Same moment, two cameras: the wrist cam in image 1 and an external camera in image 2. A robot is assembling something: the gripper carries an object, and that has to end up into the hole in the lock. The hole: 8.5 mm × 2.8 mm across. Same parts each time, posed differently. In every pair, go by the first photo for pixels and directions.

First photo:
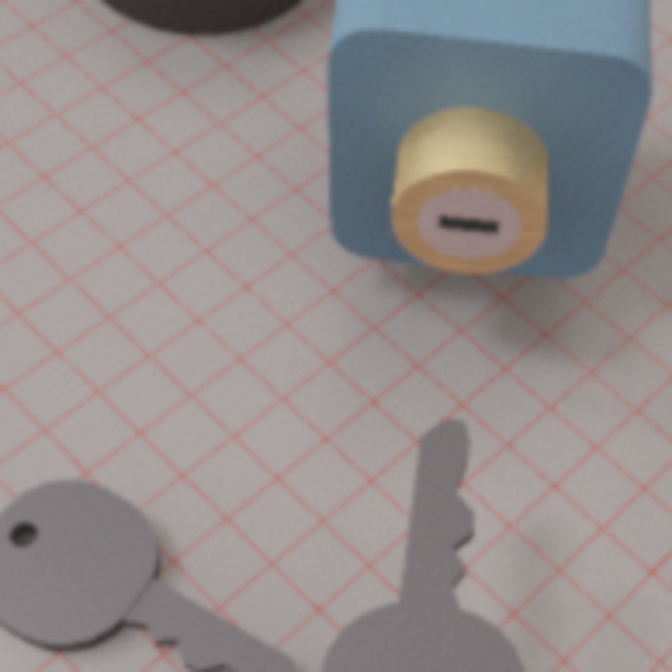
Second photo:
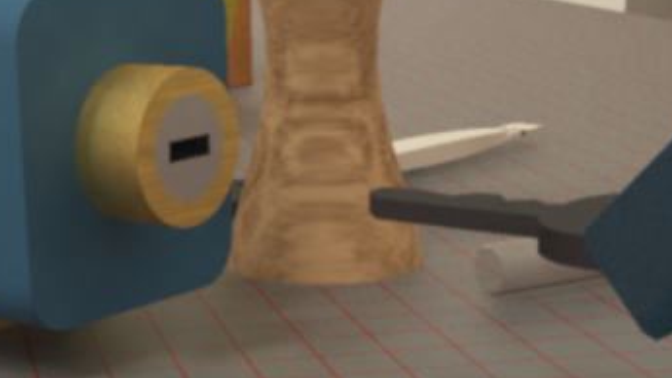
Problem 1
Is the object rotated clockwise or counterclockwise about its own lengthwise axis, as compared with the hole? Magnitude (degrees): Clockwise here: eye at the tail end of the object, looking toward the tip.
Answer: 2 deg counterclockwise
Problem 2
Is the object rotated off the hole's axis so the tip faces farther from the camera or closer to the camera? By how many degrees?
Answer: 0 deg
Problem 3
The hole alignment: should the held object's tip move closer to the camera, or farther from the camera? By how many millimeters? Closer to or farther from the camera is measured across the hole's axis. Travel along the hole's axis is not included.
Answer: 4.3 mm closer
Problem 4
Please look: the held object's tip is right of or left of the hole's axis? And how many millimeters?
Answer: 0.1 mm left

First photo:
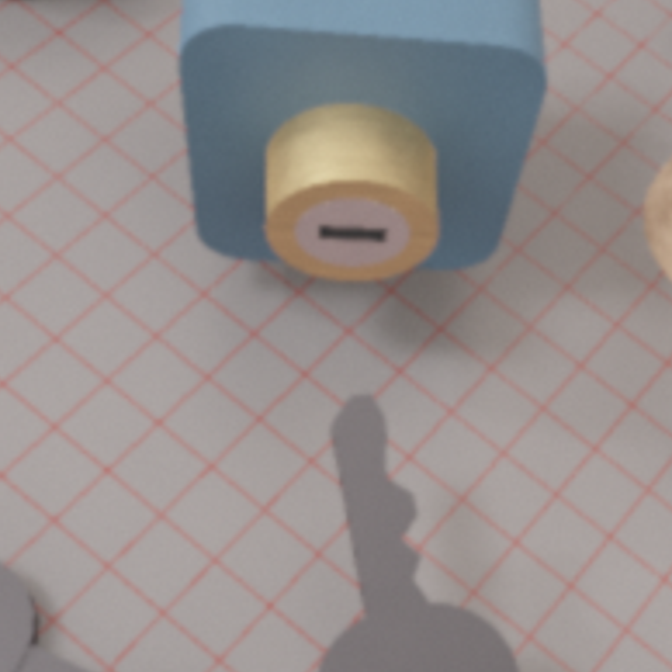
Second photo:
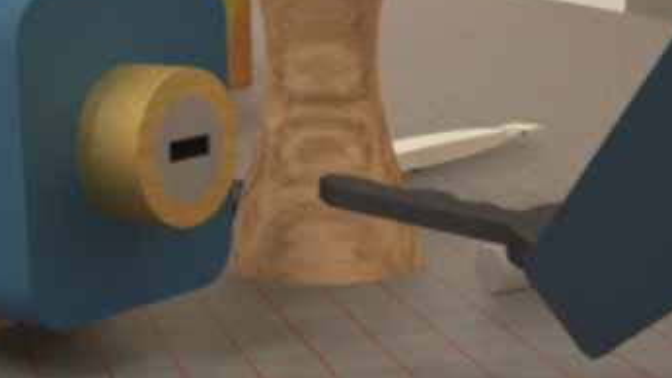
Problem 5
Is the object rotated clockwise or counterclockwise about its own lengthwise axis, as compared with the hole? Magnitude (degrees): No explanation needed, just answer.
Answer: 1 deg counterclockwise
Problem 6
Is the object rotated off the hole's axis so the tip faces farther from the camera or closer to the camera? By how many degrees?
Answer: 9 deg closer
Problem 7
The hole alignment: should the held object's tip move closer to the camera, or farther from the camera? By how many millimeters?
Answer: 3.4 mm closer
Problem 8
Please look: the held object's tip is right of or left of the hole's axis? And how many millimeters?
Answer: 0.6 mm right

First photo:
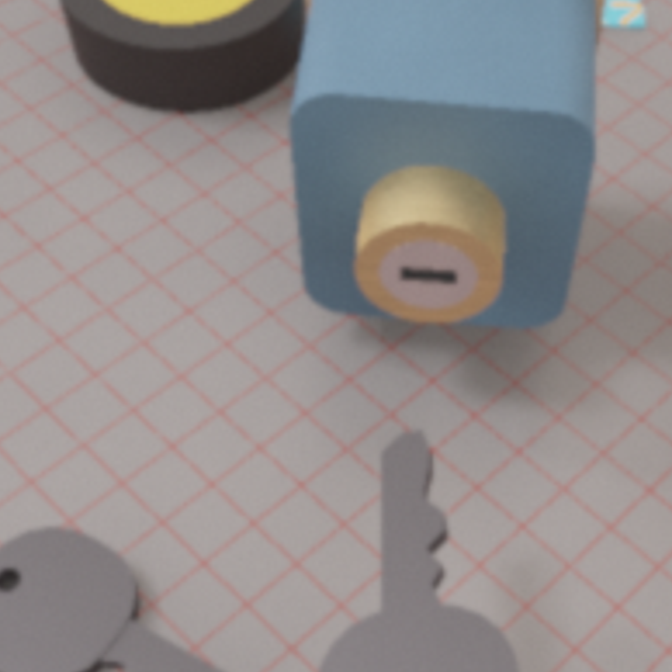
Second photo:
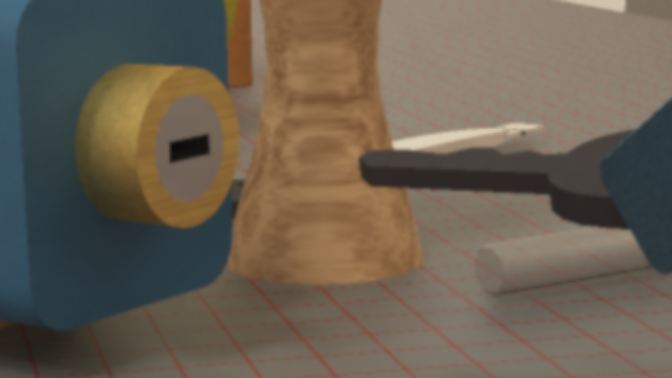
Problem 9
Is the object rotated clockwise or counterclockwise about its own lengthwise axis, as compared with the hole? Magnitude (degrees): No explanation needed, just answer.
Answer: 11 deg counterclockwise
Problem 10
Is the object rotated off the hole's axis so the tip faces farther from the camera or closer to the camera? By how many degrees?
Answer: 2 deg farther
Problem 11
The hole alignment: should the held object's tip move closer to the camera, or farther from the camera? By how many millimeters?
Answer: 0.0 mm
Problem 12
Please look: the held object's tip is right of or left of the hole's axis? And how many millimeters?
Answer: 0.0 mm

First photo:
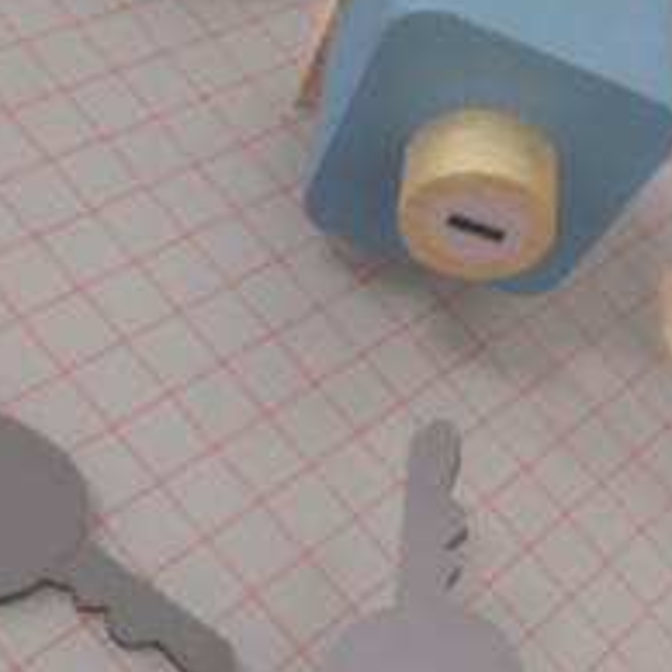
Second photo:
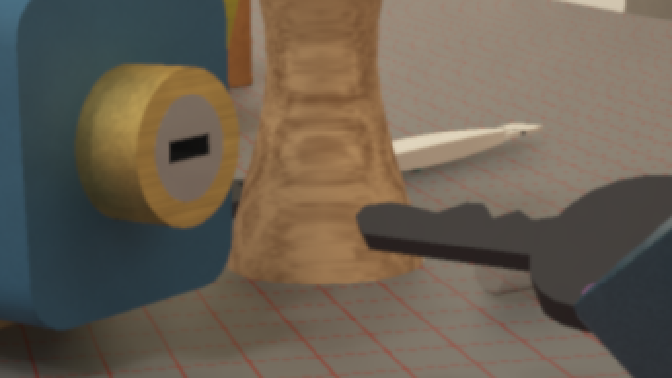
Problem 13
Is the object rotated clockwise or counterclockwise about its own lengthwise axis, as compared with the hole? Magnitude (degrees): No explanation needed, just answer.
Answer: 28 deg counterclockwise
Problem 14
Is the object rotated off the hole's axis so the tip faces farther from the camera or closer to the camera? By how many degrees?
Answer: 0 deg
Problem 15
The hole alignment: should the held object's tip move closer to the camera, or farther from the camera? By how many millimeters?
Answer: 6.5 mm closer
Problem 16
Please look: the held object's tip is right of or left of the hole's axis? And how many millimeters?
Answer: 2.5 mm left

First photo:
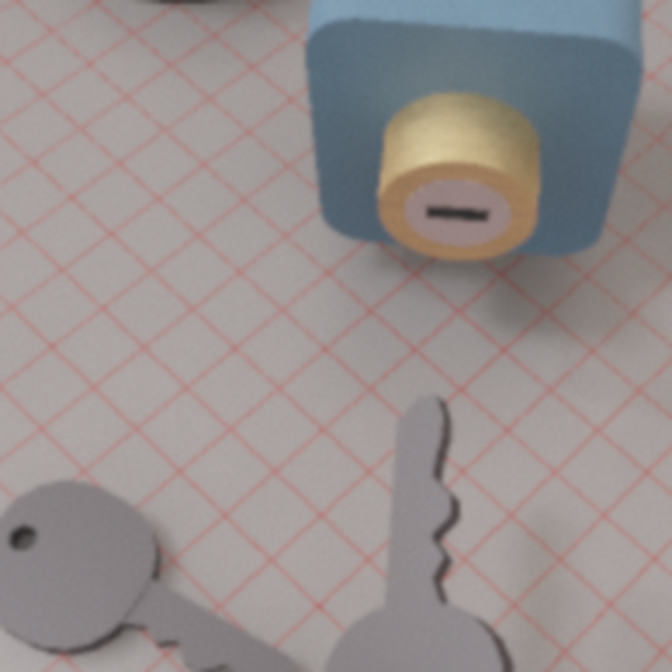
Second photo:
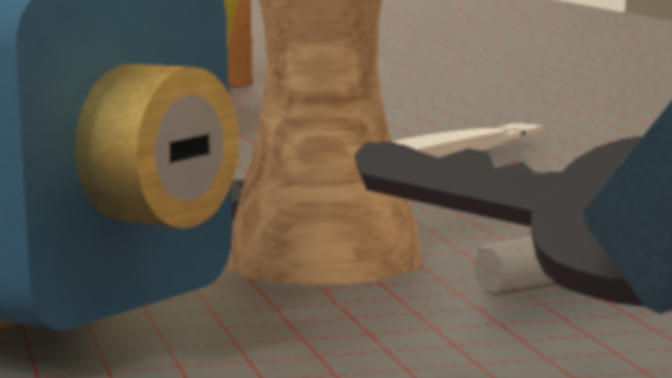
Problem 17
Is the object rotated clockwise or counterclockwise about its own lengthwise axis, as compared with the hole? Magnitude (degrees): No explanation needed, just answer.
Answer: 29 deg counterclockwise
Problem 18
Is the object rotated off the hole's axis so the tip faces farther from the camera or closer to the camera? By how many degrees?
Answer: 6 deg closer
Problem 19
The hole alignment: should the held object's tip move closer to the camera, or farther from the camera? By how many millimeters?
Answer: 1.2 mm farther
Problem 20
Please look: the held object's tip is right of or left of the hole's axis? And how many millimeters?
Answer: 1.7 mm left
